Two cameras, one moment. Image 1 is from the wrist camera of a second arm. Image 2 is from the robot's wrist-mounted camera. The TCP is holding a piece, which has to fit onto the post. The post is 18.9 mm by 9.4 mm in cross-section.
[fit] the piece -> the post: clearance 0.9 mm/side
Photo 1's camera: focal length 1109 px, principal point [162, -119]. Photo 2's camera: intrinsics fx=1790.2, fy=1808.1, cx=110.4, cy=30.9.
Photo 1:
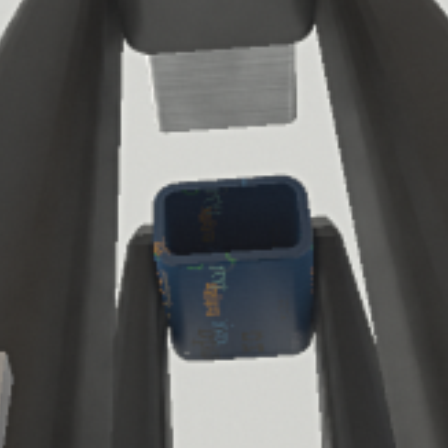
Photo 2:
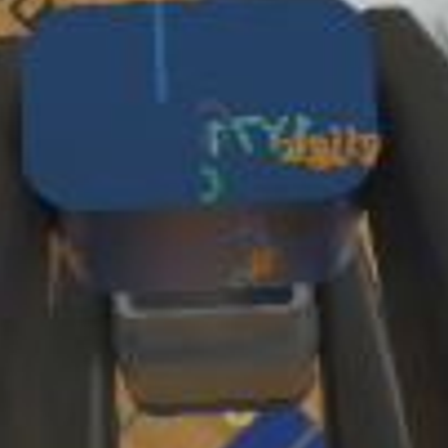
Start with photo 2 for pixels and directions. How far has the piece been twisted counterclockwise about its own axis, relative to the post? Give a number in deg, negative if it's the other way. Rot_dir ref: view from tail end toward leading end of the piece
0
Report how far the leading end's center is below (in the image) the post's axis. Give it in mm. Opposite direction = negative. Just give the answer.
0.6
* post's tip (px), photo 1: [224, 99]
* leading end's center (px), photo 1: [231, 218]
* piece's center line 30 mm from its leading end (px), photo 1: [240, 315]
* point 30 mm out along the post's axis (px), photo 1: [233, 219]
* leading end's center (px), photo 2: [208, 203]
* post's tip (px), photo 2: [210, 266]
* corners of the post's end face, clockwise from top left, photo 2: [114, 224], [301, 215], [308, 309], [117, 318]
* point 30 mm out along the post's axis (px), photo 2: [203, 192]
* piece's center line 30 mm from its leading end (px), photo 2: [197, 101]
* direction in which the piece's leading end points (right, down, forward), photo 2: [0.08, 0.32, 0.94]
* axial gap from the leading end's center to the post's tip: 28.6 mm
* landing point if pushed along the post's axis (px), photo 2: [214, 272]
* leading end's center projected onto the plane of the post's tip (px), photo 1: [221, 103]
